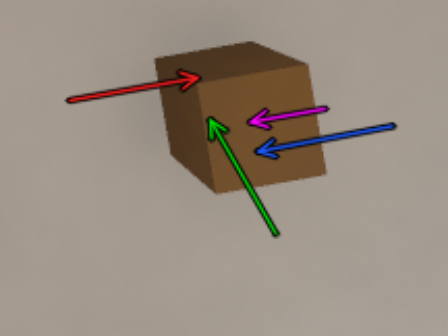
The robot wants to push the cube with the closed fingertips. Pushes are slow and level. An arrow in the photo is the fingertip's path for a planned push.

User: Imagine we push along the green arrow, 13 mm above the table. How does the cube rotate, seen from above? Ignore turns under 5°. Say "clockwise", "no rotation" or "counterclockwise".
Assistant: clockwise
